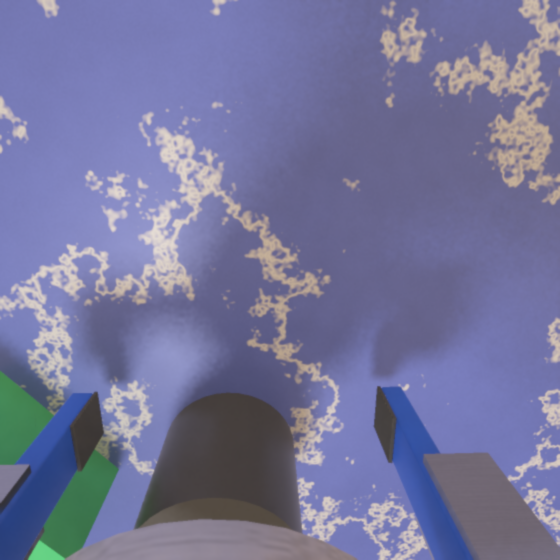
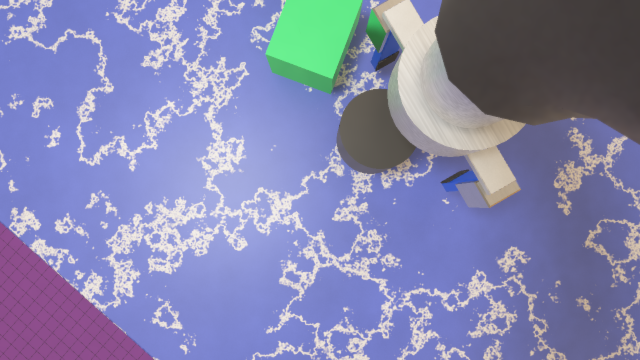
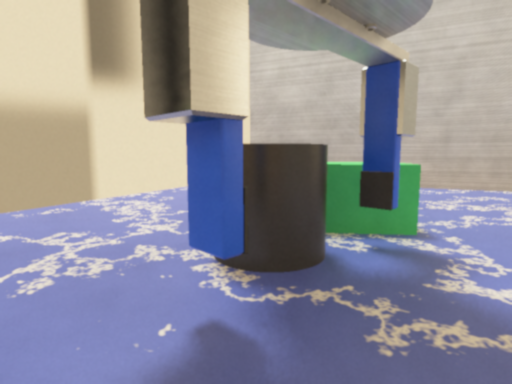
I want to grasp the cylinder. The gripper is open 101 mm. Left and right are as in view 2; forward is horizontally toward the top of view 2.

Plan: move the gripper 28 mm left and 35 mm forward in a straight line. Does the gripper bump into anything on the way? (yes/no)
yes
